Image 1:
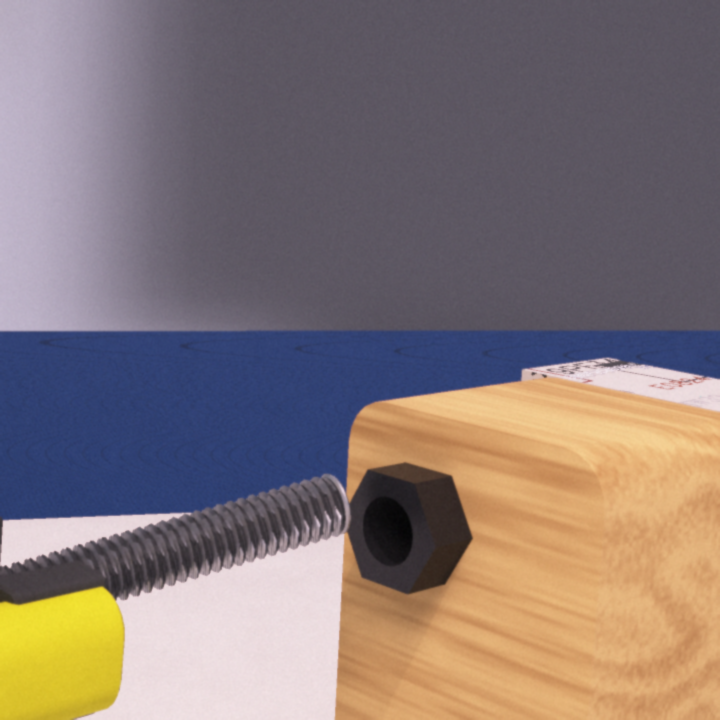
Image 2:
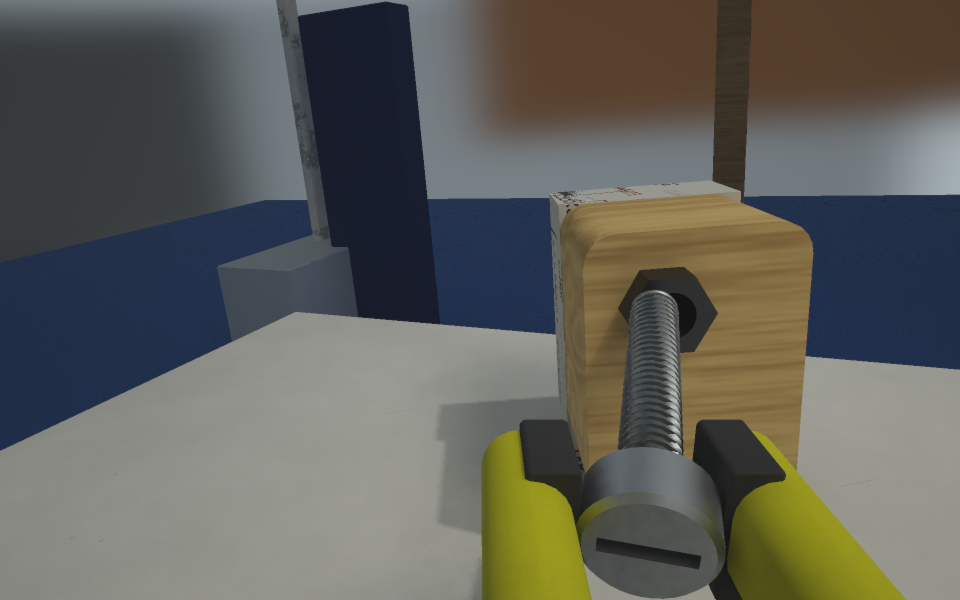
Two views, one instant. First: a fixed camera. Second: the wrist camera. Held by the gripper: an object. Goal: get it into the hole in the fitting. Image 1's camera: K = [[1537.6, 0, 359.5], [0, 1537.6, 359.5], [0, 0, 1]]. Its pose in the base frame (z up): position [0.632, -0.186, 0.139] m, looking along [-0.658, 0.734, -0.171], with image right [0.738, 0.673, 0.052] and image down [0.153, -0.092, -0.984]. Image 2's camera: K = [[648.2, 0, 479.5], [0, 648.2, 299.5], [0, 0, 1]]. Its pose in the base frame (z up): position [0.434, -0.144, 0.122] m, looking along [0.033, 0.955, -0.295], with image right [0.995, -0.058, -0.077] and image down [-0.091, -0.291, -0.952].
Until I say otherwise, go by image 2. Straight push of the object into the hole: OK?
No. Swing the object's rear end 14.0° right and 11.4° up in the image, pivoting on its tip. Shift the object 6 mm right and 4 mm down in the image. Then push it straight in.
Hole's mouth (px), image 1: x=387, y=531
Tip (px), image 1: x=336, y=503
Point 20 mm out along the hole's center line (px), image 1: x=292, y=553
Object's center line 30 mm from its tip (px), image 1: x=159, y=555
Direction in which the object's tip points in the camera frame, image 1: [0.87, -0.21, 0.45]
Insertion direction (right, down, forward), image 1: [0.71, -0.08, 0.69]
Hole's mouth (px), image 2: x=671, y=316
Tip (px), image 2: x=654, y=309
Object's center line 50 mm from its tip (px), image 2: x=649, y=472
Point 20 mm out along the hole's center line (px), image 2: x=701, y=349
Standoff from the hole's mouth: 6 mm
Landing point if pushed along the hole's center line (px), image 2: x=647, y=300
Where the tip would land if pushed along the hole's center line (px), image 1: x=364, y=498
